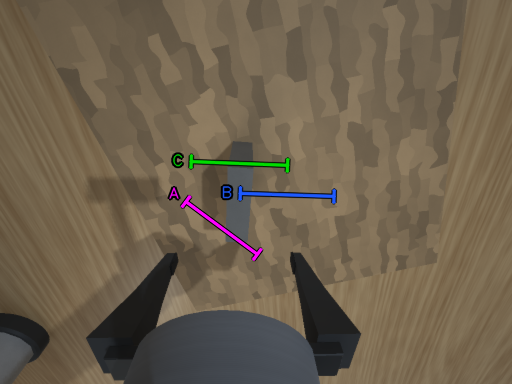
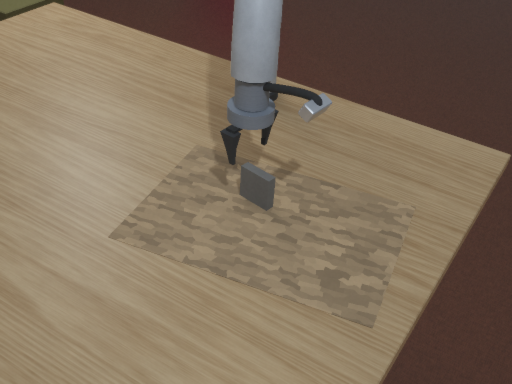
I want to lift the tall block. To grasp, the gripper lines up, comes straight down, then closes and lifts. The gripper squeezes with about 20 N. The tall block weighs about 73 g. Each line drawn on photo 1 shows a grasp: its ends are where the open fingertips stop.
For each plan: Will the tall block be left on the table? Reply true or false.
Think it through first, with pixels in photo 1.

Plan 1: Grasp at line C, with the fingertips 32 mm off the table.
Open fingertips: (191, 161) and (287, 165)
Way in: clear.
The fingers overlap it by 34 mm from their tips.
Width at the pads: 18 mm
Once gripped, the pads press on it head-on.
Weight: about 73 g
Center of mass: (239, 188), 24 mm horizontally from the middle of where it's gripped
The pads can hold that.
Answer: false
